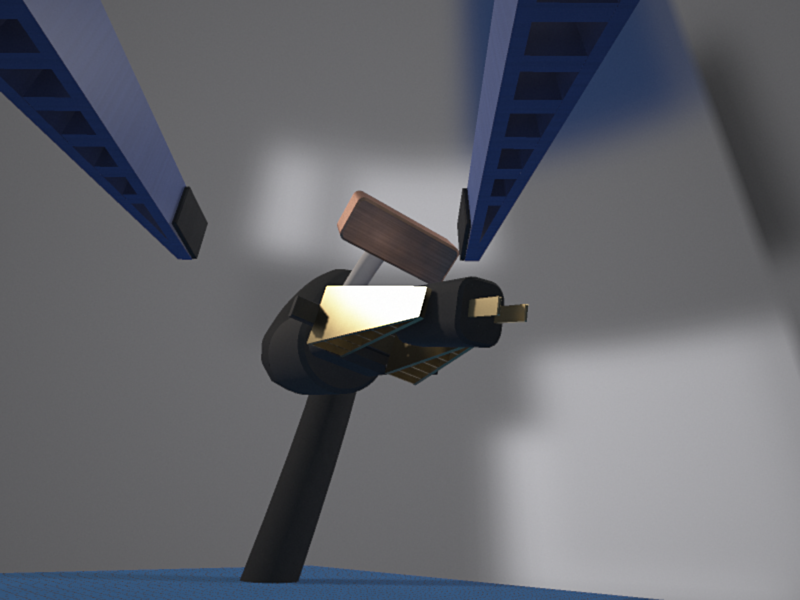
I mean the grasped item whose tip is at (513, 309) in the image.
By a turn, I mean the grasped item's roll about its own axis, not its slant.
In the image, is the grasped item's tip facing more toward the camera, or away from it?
toward
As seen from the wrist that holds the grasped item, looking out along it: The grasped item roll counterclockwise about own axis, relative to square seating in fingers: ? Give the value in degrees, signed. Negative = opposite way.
-11.9
